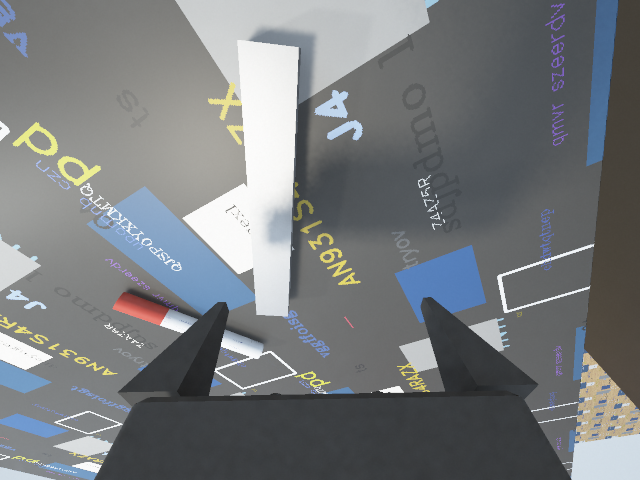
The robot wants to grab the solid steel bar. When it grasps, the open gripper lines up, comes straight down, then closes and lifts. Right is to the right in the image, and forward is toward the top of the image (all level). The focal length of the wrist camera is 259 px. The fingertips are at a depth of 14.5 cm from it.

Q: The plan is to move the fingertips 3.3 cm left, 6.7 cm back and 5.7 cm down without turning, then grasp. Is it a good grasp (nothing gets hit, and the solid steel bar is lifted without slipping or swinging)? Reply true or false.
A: false

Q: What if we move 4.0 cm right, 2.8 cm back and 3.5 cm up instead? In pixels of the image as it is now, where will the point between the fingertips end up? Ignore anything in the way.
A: (403, 394)

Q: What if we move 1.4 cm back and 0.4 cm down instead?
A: (323, 313)

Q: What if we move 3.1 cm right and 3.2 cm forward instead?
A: (388, 260)

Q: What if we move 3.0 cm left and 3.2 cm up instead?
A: (260, 359)

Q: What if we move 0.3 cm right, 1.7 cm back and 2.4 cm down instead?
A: (328, 293)

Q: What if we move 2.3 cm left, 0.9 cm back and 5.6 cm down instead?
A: (292, 253)
